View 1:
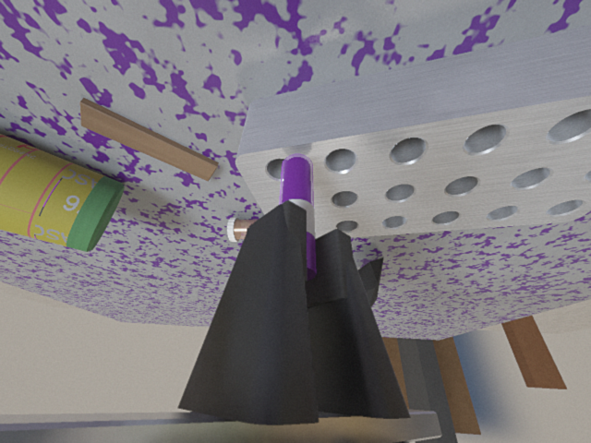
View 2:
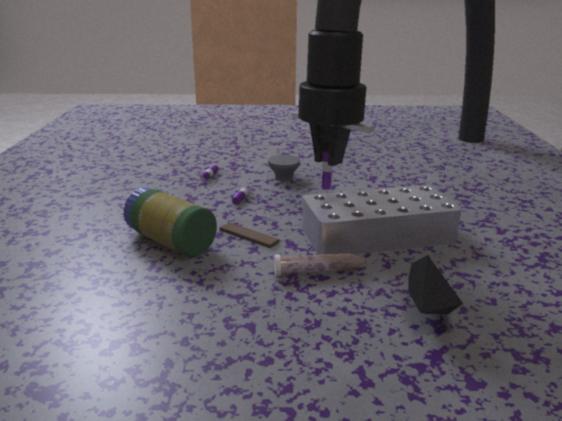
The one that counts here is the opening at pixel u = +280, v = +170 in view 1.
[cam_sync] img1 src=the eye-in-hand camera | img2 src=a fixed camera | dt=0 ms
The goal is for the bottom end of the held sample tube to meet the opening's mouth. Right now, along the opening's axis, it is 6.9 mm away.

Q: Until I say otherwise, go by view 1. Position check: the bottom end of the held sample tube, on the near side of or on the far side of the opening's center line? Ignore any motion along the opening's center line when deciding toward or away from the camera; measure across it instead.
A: near side
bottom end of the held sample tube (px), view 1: (297, 164)
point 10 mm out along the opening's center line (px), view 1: (279, 187)
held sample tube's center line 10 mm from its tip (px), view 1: (297, 183)
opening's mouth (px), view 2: (320, 197)
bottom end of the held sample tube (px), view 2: (326, 188)
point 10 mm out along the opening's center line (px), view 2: (320, 189)
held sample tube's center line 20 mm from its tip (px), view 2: (327, 172)
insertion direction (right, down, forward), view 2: [0.00, 0.92, 0.40]
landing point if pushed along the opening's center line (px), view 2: (325, 194)
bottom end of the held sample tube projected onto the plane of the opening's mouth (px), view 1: (298, 152)
